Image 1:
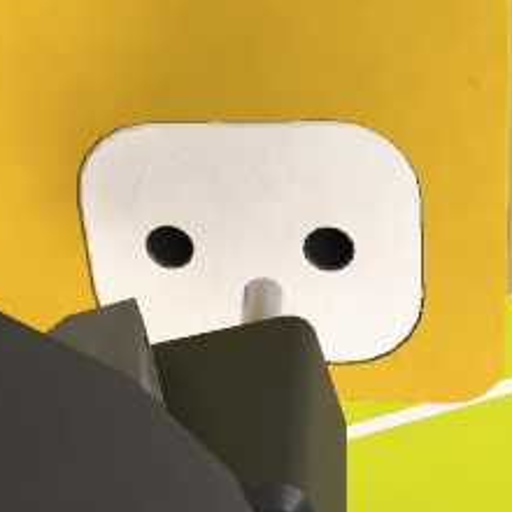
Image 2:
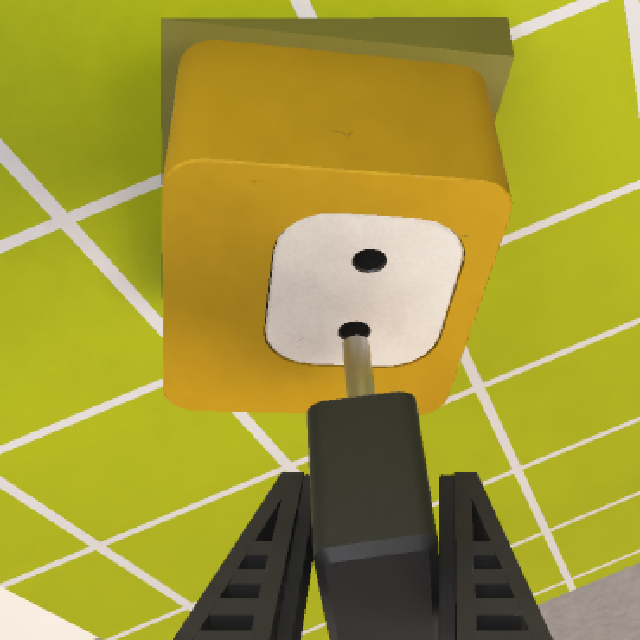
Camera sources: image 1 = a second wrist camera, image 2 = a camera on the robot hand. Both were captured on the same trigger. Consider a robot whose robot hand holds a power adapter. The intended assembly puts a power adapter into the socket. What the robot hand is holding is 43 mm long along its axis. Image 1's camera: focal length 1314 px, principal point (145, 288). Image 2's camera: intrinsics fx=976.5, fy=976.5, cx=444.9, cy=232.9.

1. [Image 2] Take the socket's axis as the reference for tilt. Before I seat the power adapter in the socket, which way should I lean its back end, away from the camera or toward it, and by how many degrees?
Away from the camera, by 6 degrees.

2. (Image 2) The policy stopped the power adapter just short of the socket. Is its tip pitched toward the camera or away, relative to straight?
Its tip is pitched away from the camera.

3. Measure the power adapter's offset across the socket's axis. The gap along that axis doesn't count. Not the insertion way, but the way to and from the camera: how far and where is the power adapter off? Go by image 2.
4.9 mm too far from the camera

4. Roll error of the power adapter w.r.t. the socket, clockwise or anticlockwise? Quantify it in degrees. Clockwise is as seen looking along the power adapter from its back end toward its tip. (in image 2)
Anticlockwise, 12°

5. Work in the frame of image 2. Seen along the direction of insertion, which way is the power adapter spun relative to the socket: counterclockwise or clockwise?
It's spun counterclockwise.

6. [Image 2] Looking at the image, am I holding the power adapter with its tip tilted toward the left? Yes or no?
Yes

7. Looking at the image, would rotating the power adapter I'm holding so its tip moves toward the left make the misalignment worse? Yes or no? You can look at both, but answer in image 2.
Yes
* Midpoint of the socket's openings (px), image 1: (247, 248)
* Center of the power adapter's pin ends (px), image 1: (180, 310)
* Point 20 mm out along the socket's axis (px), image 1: (214, 342)
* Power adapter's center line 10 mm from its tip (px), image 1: (169, 363)
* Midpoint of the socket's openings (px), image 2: (361, 297)
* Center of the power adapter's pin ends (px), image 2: (360, 381)
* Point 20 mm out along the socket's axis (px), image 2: (367, 392)
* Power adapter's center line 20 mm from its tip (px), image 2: (370, 479)
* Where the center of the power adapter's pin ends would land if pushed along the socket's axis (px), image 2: (356, 315)
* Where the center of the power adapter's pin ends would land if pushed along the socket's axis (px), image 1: (206, 246)

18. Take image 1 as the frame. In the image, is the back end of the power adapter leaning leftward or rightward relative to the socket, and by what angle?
Rightward, 6°
